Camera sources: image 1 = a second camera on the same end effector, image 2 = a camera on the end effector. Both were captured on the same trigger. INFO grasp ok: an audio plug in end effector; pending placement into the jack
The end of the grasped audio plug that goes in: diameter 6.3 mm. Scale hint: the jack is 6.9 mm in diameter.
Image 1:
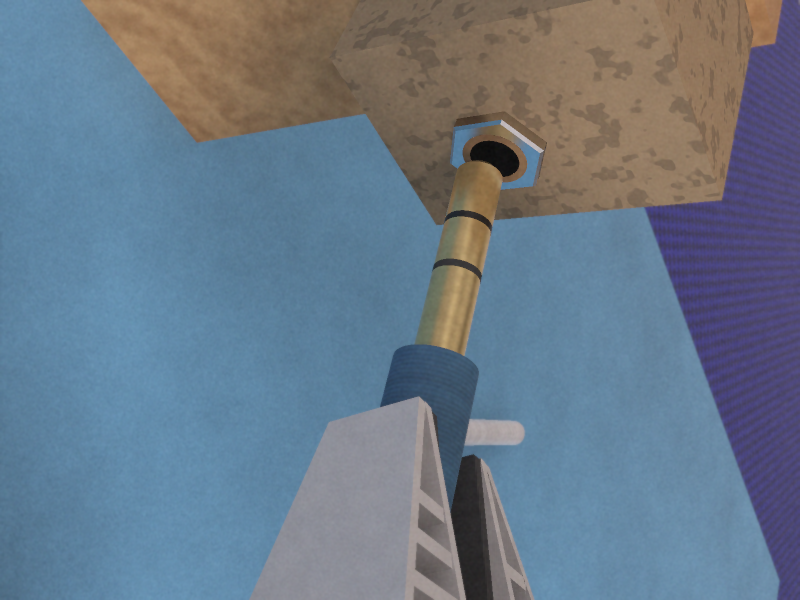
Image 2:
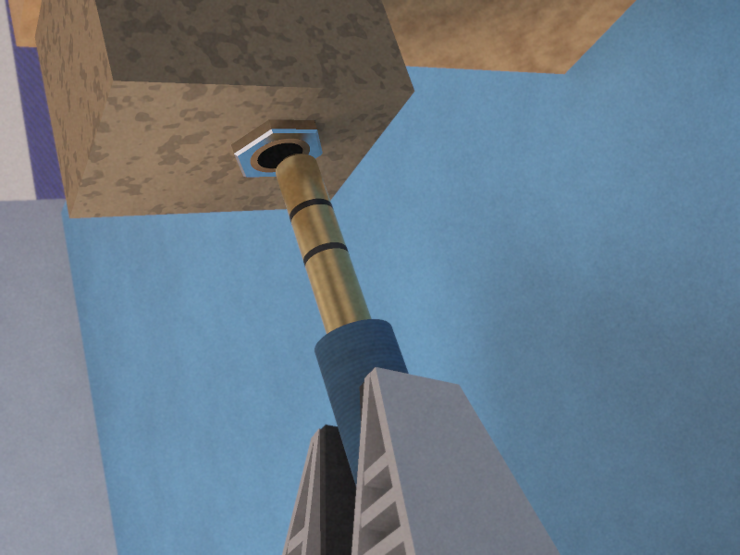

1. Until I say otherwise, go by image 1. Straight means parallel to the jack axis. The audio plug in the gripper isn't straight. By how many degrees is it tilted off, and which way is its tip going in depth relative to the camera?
4.1°, tip toward the camera
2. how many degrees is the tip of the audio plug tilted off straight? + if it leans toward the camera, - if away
+4.1°
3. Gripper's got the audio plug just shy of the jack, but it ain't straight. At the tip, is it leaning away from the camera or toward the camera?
Toward
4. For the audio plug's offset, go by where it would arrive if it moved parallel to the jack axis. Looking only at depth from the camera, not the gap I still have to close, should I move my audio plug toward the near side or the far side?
Toward the near side.
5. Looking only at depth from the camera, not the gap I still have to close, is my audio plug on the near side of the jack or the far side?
It's on the far side.
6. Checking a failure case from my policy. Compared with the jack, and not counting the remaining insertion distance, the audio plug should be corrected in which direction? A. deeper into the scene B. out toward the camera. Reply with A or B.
B
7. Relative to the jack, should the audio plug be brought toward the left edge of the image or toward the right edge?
It should be brought toward the right edge.
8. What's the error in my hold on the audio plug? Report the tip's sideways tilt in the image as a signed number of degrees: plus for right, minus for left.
-6.3°
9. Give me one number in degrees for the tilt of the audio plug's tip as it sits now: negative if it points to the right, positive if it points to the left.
+6.3°
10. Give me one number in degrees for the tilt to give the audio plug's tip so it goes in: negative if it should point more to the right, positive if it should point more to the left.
-6.3°
